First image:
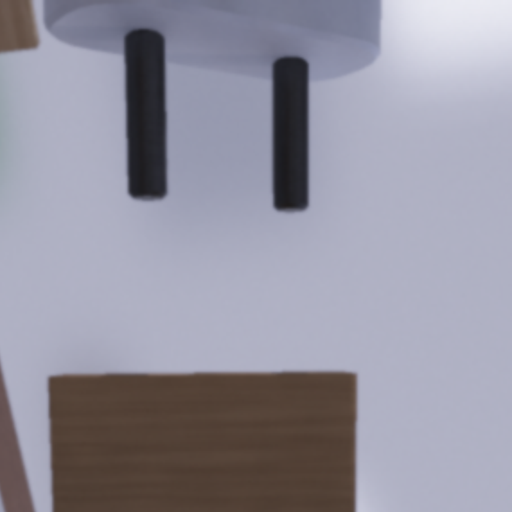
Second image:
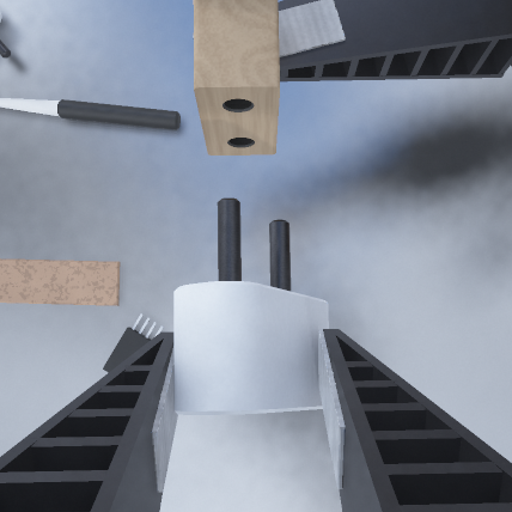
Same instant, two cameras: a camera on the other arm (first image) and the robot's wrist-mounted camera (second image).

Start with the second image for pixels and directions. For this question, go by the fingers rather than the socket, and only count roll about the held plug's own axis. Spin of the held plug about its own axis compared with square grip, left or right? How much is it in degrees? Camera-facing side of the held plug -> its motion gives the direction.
left, 31°
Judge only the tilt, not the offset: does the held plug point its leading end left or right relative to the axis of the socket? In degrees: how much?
0°
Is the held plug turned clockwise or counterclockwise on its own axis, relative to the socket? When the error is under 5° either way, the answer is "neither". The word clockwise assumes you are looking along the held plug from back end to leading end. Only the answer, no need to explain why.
counterclockwise
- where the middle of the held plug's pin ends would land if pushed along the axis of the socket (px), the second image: [254, 120]
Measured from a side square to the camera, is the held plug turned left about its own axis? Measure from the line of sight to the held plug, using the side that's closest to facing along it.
yes
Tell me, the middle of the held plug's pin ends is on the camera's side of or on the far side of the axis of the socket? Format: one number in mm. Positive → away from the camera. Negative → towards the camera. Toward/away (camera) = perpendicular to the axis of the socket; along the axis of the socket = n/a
-2.5
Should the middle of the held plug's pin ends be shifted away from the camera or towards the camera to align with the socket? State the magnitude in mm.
away, 2.5 mm
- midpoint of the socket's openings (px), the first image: [203, 373]
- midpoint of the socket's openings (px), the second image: [239, 125]
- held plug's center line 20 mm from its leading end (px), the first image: [220, 19]
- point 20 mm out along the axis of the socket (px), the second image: [241, 219]
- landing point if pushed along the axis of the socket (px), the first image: [224, 373]
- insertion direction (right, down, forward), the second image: [-0.02, -0.99, 0.13]
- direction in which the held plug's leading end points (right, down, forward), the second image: [-0.02, -0.99, 0.13]
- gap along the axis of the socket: 19.0 mm
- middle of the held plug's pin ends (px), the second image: [255, 211]
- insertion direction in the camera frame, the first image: [0.01, 0.99, 0.13]
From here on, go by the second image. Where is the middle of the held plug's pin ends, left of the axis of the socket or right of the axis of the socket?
right
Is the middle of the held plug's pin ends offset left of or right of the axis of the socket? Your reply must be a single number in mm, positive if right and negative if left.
3.0
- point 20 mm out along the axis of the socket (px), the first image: [201, 200]
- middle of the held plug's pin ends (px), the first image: [222, 204]
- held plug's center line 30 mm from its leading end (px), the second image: [258, 362]
